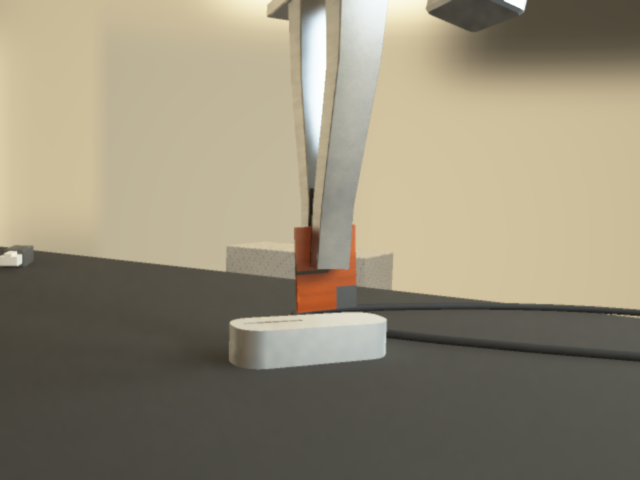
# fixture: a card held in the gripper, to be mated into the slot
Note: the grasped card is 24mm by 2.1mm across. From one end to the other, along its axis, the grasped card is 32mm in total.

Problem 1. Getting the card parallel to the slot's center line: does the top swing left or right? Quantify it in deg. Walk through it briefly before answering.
Bottom at (326, 309)
10 mm back along its center line: (326, 283)
If it were straight, that would be at (327, 283)
The difference has a component of 1.5 px left
At about 2.63 px/mm, that's 1.5 / 2.63 = 0.6 mm
Its top leans asin(0.6 / 10) = 3° that way, so its bottom points right
Answer: right, 3°
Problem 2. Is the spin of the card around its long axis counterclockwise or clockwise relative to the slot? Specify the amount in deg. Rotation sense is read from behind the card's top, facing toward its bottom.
clockwise, 3°
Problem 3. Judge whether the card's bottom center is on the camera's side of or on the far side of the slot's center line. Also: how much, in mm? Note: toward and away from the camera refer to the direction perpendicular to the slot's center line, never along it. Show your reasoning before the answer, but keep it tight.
Bottom at (326, 309), slot at (273, 321)
Gap along the axis ≈ 6.9 mm
Pushed straight in, it lands at (326, 327)
Its miss has a component of 4.1 px towards the camera
Scale that way ≈ 0.55 px/mm
Offset = 4.1 / 0.55 = 7.5 mm
Answer: camera's side, 7.5 mm
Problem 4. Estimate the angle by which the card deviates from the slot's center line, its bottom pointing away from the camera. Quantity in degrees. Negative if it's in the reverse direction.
1
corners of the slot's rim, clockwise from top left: (242, 323), (300, 319), (303, 320), (244, 324)
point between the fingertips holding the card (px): (324, 266)
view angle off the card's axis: 78°
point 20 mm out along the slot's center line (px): (274, 271)
